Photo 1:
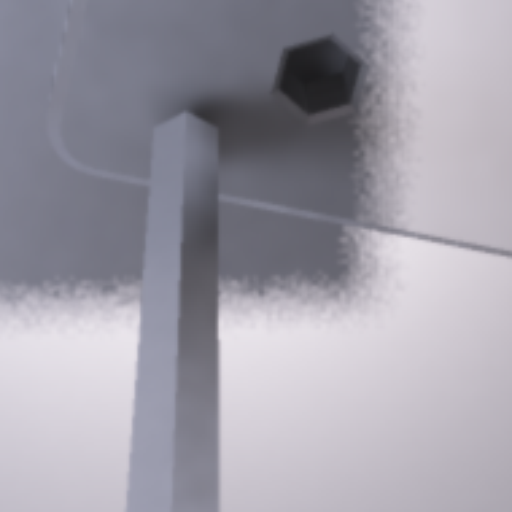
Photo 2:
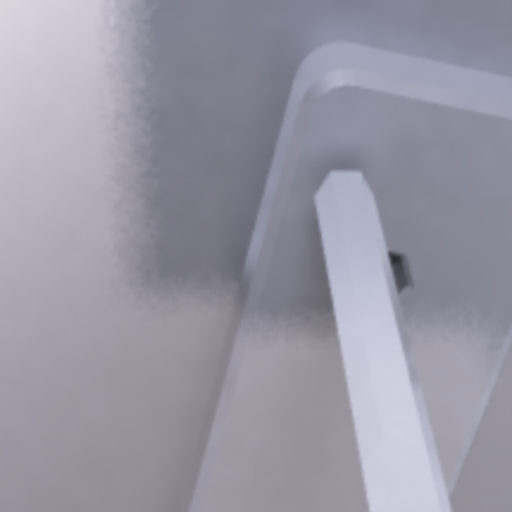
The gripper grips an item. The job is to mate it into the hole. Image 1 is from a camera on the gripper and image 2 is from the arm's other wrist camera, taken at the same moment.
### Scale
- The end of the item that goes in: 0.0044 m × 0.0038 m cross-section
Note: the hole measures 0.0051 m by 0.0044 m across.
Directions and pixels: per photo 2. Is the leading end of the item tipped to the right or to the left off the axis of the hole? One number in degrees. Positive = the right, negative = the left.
0

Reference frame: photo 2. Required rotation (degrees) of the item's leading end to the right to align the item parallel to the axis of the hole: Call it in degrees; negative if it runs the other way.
0

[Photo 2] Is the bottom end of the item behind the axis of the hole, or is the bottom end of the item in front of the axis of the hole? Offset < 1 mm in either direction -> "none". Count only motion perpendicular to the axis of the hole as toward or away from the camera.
In front

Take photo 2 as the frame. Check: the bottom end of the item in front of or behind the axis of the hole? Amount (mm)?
In front, 9 mm

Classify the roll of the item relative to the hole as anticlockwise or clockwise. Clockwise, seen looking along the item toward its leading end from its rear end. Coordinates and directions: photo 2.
Anticlockwise

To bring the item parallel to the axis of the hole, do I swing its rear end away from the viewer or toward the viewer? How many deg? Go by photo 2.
Away, 1 degree

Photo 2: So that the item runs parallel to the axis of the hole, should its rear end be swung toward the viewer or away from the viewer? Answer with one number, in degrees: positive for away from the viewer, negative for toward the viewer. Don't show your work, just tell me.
1

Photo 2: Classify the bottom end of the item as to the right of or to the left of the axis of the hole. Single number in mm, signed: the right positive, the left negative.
-1

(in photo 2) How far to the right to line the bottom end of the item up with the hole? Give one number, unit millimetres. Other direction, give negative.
1
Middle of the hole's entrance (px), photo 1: (320, 80)
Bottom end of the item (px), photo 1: (186, 143)
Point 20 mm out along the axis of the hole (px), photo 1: (351, 242)
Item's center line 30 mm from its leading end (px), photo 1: (176, 438)
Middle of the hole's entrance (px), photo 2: (377, 281)
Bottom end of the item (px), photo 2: (343, 194)
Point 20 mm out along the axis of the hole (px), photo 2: (406, 417)
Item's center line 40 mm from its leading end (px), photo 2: (405, 489)
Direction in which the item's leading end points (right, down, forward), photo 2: [0.00, -0.62, 0.78]
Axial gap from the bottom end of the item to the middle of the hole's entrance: 2 mm
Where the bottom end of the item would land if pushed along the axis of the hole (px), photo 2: (341, 184)
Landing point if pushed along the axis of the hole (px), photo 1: (185, 130)

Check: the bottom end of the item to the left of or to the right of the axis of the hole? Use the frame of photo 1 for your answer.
Left

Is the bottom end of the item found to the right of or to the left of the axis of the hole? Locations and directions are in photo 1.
Left
